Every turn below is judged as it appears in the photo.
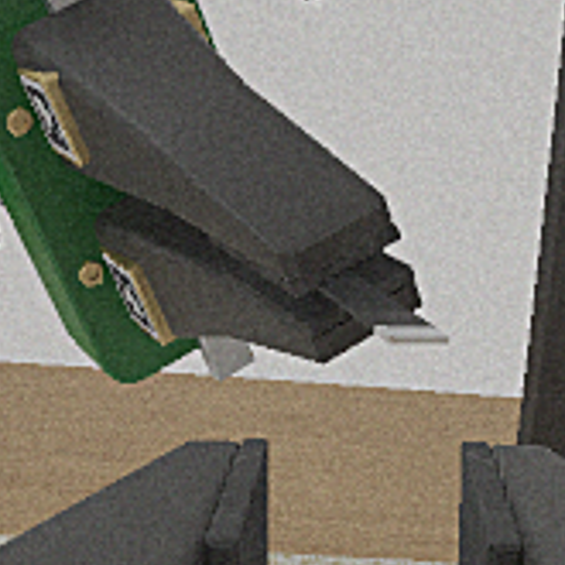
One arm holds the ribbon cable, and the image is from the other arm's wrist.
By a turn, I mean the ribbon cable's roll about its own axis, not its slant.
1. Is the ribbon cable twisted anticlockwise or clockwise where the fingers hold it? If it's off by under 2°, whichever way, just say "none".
Clockwise
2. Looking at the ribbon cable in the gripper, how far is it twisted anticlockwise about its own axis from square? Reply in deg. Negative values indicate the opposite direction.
-30.8
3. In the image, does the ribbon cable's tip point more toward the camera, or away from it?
Toward
